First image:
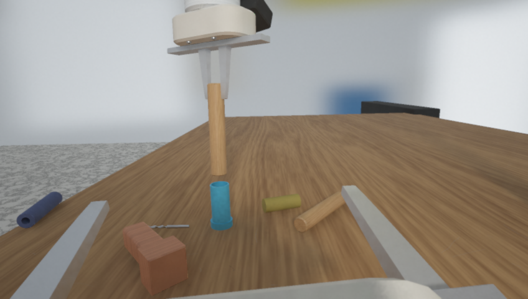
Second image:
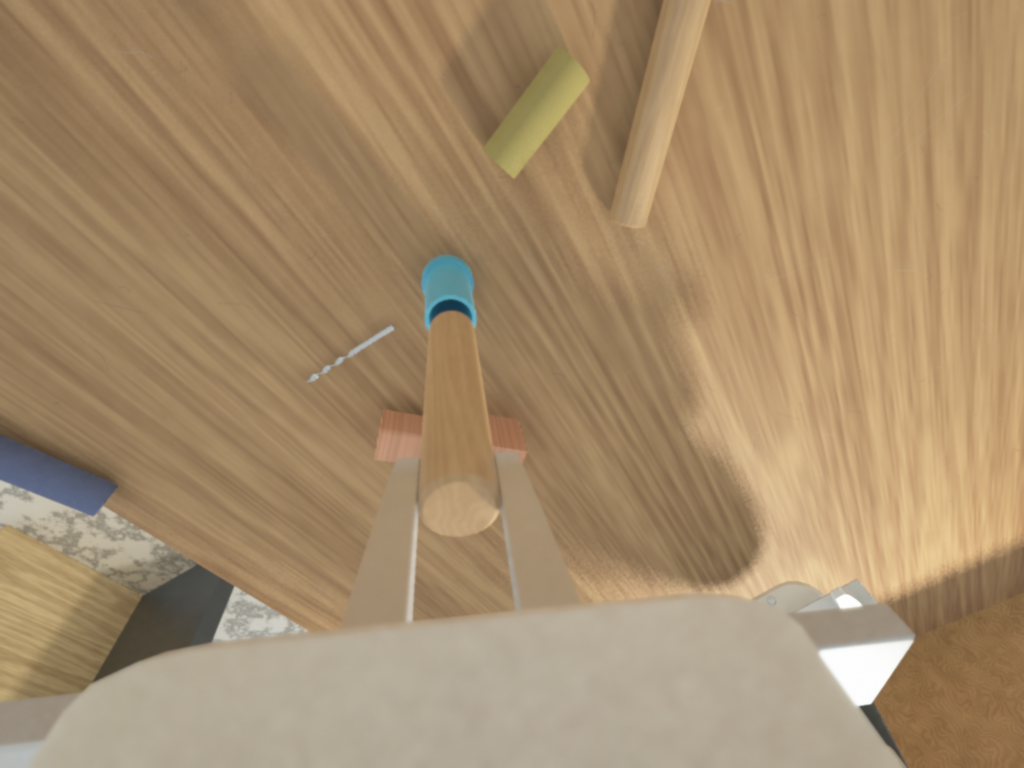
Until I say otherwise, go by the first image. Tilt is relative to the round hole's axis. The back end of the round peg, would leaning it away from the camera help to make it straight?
No
